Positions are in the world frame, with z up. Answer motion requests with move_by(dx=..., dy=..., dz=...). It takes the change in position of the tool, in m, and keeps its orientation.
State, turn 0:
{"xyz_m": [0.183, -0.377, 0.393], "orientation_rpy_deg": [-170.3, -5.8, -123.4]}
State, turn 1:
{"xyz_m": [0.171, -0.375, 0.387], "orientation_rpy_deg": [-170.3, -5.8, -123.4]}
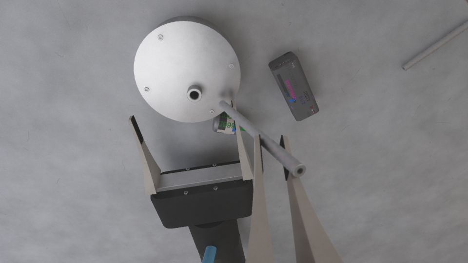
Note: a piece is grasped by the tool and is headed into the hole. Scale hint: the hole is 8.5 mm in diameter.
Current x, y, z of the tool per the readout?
[0.171, -0.375, 0.387]

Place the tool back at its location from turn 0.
move_by(dx=0.012, dy=-0.002, dz=0.006)

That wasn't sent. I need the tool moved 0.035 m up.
move_by(dx=0.000, dy=0.000, dz=0.035)
